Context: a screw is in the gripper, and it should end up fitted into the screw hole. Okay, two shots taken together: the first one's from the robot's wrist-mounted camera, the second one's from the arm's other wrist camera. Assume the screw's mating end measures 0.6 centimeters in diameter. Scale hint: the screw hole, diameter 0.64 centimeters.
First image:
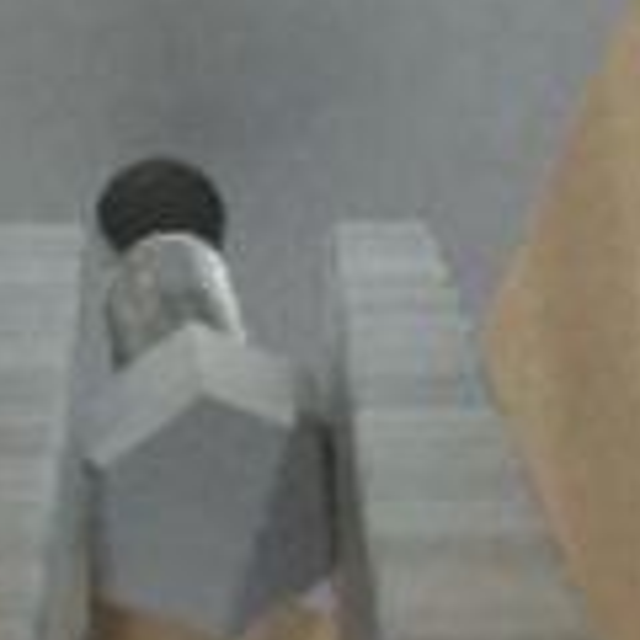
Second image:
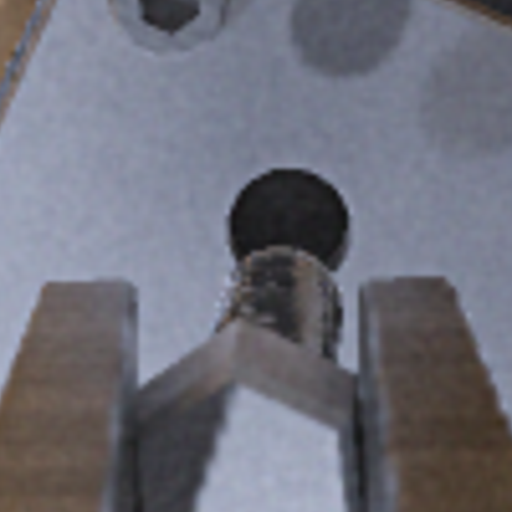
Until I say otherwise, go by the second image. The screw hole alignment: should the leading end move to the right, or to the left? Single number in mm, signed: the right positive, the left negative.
+0.5

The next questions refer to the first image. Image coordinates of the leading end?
(169, 298)

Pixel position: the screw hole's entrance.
(160, 224)

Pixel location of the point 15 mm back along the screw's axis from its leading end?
(199, 433)

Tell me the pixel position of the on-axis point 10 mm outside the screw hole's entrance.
(158, 301)

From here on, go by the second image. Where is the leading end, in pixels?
(282, 306)

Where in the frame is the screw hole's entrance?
(289, 230)

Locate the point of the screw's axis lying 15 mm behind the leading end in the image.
(257, 424)

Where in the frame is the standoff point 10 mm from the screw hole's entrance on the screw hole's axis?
(292, 295)

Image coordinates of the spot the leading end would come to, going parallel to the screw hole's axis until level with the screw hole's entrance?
(279, 237)

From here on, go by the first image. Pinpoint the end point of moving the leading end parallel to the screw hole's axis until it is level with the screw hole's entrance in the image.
(171, 217)
